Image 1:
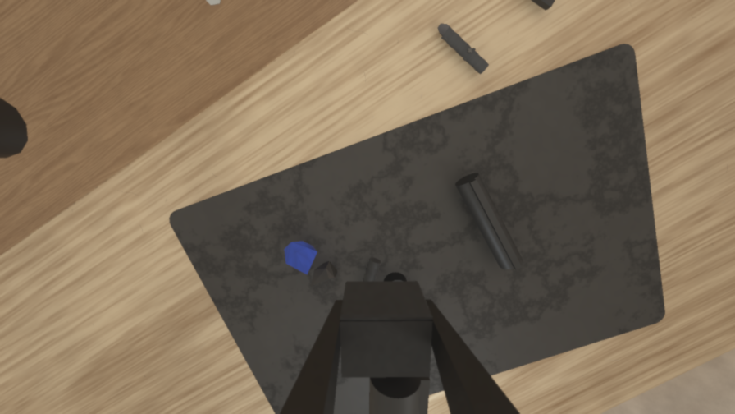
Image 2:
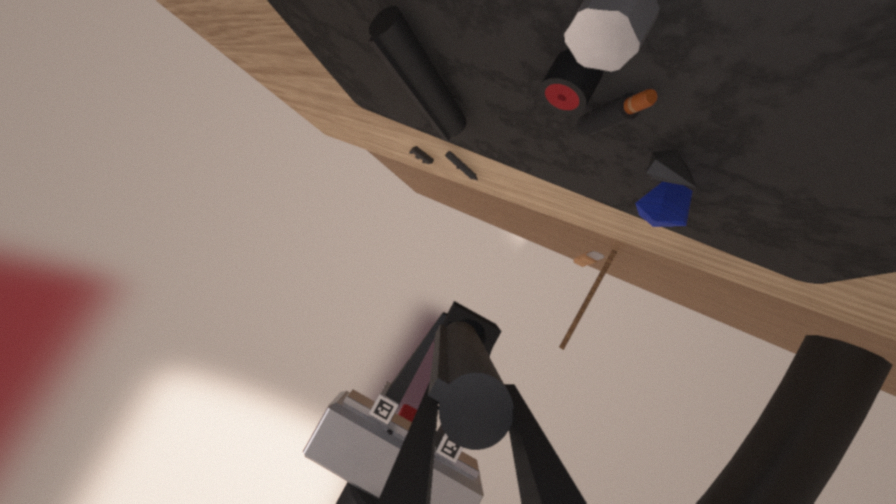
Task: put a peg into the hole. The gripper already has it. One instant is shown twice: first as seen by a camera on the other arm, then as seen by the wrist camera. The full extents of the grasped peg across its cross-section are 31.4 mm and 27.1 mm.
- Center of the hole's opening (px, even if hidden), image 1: (383, 351)
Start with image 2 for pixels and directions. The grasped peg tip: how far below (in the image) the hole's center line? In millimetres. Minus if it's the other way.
-0.4
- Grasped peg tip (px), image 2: (459, 340)
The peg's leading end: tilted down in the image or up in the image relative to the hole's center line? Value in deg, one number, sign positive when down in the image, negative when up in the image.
1
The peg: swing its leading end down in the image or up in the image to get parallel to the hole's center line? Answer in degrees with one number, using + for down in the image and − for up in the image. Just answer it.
-1
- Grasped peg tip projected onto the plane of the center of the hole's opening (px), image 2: (459, 336)
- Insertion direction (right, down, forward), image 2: [0.01, 0.04, 1.00]
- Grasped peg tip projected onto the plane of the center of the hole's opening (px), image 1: (395, 355)
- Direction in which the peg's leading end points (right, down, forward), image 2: [-0.01, 0.06, 1.00]
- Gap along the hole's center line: 11.7 mm
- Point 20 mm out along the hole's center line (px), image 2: (469, 343)
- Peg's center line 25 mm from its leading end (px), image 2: (461, 348)
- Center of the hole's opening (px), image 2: (467, 337)
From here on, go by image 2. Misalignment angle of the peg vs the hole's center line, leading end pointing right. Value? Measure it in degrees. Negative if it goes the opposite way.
-1
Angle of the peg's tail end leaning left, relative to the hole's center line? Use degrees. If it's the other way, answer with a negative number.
-1
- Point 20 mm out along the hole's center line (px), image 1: (383, 383)
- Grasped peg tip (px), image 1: (395, 374)
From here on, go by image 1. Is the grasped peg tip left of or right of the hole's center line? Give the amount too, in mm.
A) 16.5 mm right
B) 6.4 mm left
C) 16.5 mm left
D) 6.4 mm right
D
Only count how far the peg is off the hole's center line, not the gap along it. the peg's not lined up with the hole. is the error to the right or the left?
to the right
